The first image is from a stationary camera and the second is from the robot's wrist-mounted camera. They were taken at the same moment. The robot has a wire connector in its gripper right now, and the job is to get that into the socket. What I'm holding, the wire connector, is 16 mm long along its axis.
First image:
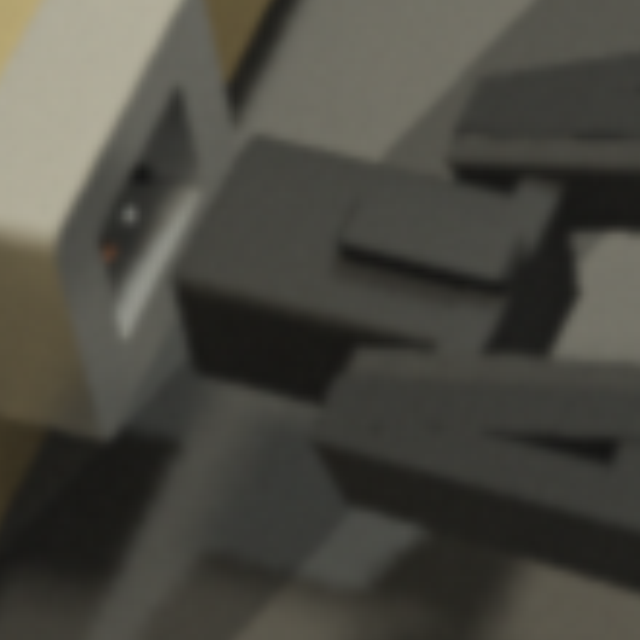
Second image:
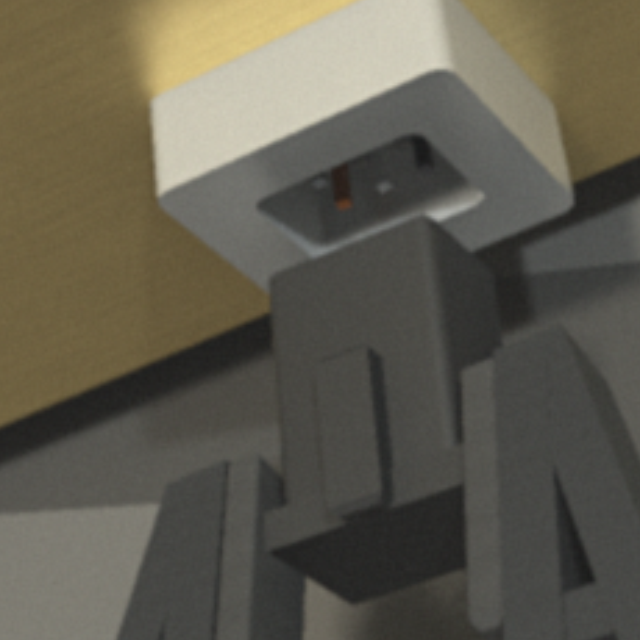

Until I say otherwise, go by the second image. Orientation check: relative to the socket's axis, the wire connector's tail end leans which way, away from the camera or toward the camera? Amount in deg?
away, 1 degree
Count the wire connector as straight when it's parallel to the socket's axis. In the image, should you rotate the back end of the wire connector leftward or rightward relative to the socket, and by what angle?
Rightward, 2°
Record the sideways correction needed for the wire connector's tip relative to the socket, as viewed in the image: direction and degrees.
Left, 2°
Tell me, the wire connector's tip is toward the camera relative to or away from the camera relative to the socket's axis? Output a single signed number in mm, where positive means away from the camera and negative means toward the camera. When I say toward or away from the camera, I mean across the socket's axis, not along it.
1.5
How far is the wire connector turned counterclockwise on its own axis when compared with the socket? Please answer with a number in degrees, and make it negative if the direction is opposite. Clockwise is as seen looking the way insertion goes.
0
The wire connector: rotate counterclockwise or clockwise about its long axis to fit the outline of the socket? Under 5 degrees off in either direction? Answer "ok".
ok
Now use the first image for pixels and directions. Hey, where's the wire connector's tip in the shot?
(221, 253)
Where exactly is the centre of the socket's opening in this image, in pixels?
(151, 209)
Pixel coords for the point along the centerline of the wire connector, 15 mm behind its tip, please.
(517, 326)
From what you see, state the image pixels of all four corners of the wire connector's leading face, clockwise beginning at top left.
(251, 125), (274, 227), (191, 380), (165, 279)
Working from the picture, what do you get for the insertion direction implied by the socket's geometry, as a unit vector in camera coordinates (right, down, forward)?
[-0.96, -0.20, 0.21]
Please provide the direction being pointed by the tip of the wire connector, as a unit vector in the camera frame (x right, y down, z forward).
[-0.94, -0.23, 0.23]
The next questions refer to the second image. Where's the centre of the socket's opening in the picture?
(370, 201)
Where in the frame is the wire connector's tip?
(380, 273)
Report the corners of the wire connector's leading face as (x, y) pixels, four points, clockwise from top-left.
(262, 274), (427, 208), (497, 272), (337, 334)
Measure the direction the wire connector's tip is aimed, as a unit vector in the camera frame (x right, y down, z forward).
[-0.09, -0.81, 0.58]
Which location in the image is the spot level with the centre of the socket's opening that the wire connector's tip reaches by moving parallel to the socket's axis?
(372, 218)
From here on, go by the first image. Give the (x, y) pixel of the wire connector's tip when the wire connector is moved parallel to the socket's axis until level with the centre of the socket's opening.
(151, 238)
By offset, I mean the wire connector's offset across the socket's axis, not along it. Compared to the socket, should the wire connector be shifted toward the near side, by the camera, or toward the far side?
Toward the near side, 0.7 mm.
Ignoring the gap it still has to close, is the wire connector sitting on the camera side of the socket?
No
